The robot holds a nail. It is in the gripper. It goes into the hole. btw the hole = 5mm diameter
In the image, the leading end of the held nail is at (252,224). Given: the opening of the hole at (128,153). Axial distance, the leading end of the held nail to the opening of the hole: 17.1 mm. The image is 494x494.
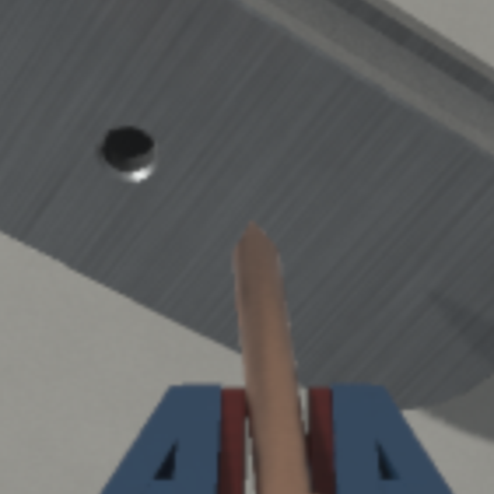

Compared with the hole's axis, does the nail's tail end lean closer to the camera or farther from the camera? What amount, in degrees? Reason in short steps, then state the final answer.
If it were straight, the nail would be seen about 36° from end-on
It's seen about 28° from end-on
Its tail end leans 36 - 28 = 8° closer to the camera, so its leading end points farther from the camera
=> Closer, 8°
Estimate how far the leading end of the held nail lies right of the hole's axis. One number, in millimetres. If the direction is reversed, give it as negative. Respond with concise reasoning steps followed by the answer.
Leading end at (252,224), hole at (128,153)
Gap along the axis ≈ 17.1 mm
Pushed straight in, it lands at (254,114)
Its miss has a component of 122.7 px right
Scale that way ≈ 10.74 px/mm
Offset = 122.7 / 10.74 = 11.4 mm
=> 11.4
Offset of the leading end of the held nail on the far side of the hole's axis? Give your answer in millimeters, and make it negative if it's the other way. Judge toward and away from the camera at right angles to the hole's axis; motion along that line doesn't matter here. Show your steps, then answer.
Leading end at (252,224), hole at (128,153)
Gap along the axis ≈ 17.1 mm
Pushed straight in, it lands at (254,114)
Its miss has a component of 48.8 px closer to the camera
Scale that way ≈ 9.08 px/mm
Offset = 48.8 / 9.08 = 5.4 mm
=> -5.4
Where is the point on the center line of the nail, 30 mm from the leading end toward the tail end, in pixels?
(276,424)
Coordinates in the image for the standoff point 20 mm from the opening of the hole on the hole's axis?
(112,285)
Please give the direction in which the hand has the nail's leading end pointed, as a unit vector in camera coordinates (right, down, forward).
[-0.07, -0.55, 0.83]
